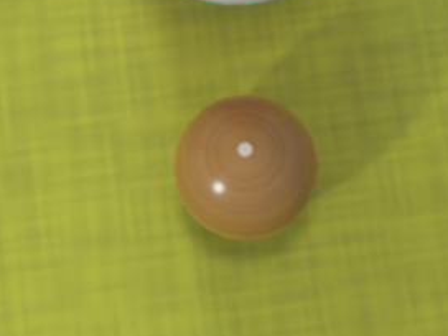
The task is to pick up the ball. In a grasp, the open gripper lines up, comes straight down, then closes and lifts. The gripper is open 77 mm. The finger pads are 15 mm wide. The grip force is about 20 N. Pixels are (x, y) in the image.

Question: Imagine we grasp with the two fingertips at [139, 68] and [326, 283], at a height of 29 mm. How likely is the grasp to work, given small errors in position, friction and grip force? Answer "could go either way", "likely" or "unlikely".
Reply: could go either way
